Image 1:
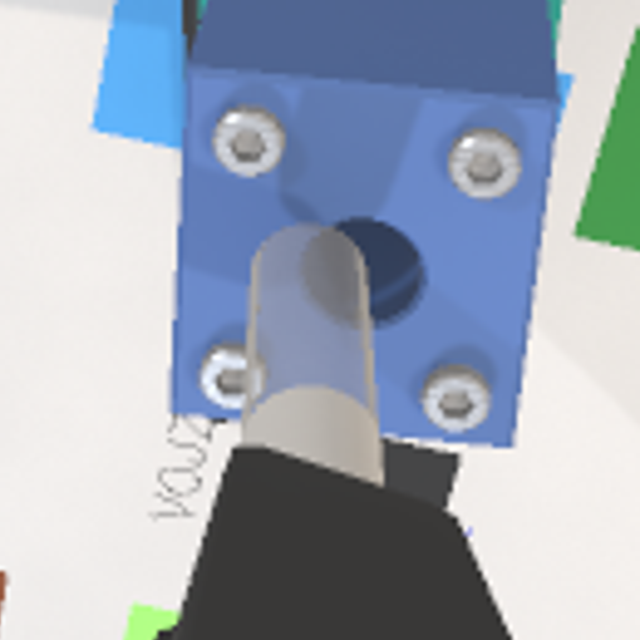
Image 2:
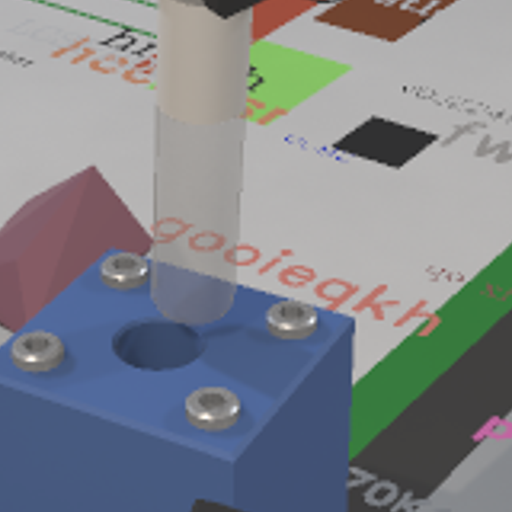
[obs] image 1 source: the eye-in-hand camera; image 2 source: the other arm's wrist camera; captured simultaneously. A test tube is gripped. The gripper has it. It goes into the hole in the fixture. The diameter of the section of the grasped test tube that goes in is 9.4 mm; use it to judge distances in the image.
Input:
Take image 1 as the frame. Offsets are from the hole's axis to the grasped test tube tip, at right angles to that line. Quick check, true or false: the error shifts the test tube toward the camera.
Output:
True

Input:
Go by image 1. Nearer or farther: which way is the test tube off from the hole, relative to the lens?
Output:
Nearer

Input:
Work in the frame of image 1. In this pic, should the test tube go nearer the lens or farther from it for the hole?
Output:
Farther

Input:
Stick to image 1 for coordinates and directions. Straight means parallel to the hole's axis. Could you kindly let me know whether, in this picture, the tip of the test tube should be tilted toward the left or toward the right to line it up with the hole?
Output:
The tip should be tilted toward the right.

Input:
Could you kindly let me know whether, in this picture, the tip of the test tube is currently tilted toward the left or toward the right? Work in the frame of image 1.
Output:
The tip is tilted toward the left.

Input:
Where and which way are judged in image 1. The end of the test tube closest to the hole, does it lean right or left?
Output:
It leans left.

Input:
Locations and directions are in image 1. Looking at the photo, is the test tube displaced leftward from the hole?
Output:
Yes

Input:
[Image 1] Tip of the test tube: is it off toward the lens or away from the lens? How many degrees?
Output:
Away from the lens, 5°
